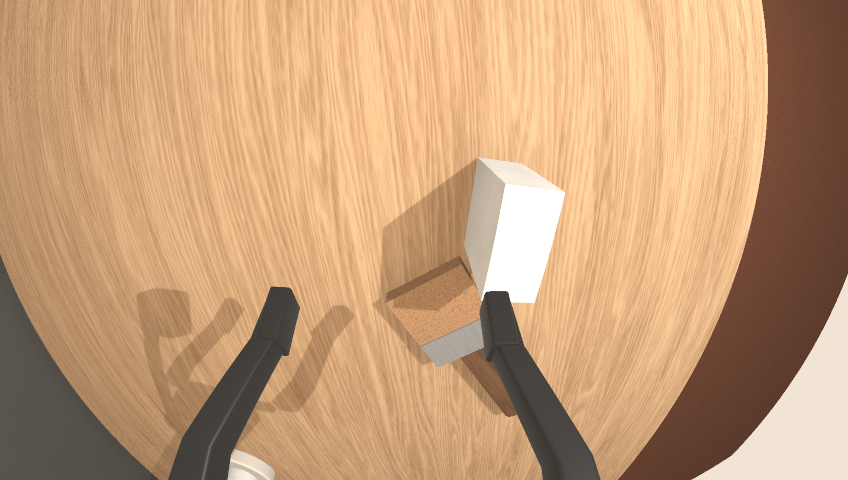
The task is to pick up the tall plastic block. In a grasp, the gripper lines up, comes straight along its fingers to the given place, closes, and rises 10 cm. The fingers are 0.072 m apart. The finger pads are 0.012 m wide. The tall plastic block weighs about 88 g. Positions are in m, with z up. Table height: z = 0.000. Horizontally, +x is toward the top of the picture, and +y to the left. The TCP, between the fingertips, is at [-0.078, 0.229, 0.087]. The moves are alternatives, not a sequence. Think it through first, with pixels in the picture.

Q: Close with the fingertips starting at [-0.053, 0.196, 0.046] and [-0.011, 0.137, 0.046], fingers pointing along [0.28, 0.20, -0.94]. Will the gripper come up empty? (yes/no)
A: Open fingertips: [463, 201] and [587, 120]
Their height above the table: 0.046 m
Way in: clear.
The fingers overlap it by 0.020 m from their tips.
They only catch its edge, so the first finger pushes it aside.
Answer: yes

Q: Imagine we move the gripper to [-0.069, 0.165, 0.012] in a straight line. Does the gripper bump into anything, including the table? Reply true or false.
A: Path of the gripper's tip: [386, 301] to [506, 210]
Height above the table: 0.087 m to 0.012 m
After 0.030 m, a finger hits the tall plastic block at [514, 276].
Answer: true

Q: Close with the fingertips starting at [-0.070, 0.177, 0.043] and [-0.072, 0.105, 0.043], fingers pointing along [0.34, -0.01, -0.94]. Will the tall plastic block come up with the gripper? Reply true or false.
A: Open fingertips: [497, 234] and [616, 236]
Their height above the table: 0.043 m
Way in: a finger hits the tall plastic block at [500, 280].
Answer: false
